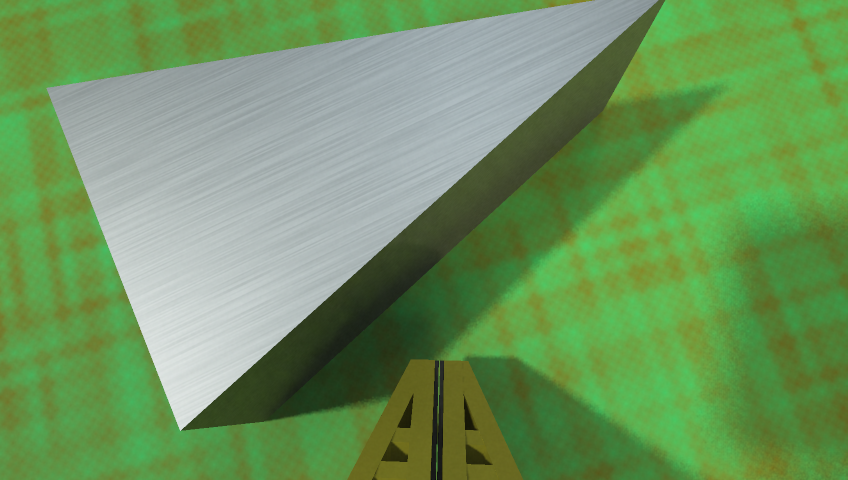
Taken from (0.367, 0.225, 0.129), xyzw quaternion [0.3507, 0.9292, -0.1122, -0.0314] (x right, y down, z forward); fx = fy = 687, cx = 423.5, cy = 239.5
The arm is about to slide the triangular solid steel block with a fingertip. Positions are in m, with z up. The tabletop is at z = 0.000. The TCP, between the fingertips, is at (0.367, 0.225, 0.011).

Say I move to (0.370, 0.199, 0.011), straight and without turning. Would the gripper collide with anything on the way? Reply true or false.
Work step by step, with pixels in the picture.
Path of the gripper's tip: (438, 401) to (327, 293)
Height above the table: 0.011 m to 0.011 m
After 0.012 m, a finger hits the triangular solid steel block at (360, 311).
Answer: true
